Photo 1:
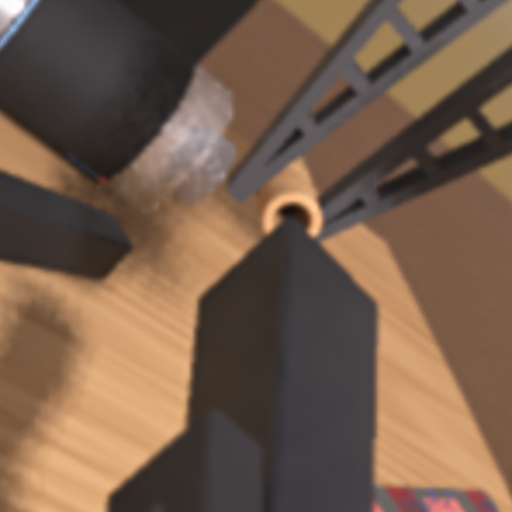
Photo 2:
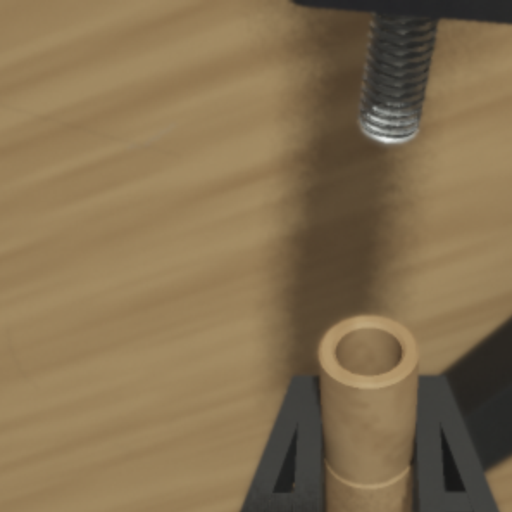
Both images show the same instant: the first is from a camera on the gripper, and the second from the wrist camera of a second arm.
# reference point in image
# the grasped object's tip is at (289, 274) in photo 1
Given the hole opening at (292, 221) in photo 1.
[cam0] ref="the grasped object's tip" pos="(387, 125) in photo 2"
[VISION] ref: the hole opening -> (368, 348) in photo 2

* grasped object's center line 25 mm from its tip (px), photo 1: (286, 321)
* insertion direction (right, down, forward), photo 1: [-0.05, -0.57, 0.82]
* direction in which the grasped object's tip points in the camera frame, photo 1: [0.05, -0.50, 0.87]
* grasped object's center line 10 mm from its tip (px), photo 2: (404, 23)
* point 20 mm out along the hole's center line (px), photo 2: (368, 202)
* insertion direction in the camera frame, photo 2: [0.00, 0.60, 0.80]
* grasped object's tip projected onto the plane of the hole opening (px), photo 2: (384, 334)
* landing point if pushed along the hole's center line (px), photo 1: (277, 222)
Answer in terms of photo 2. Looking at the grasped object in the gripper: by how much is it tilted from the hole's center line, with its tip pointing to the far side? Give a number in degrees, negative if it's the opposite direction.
-1
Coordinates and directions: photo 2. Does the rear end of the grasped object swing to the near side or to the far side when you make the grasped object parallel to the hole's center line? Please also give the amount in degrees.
1° to the near side
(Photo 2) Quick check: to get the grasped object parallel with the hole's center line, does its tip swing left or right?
right
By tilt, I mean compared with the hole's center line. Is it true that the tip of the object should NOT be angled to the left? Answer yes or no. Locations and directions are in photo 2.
yes
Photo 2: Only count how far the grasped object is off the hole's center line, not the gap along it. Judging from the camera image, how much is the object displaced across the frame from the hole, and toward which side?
1.8 mm toward the right
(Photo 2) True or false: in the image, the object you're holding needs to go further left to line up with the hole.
True
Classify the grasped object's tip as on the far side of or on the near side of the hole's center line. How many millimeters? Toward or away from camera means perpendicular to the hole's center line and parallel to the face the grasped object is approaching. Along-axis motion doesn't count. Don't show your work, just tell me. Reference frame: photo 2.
2.1 mm to the far side
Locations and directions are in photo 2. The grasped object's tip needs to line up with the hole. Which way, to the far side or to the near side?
near side
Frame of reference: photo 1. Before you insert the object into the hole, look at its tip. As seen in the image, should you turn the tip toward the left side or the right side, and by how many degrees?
The left side, 5 degrees
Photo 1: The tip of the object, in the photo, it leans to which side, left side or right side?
right
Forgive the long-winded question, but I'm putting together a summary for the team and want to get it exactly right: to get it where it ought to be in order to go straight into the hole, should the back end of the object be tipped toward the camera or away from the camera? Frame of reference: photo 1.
Away
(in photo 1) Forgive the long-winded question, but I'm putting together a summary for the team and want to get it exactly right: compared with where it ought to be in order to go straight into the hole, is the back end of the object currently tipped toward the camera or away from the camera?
Toward
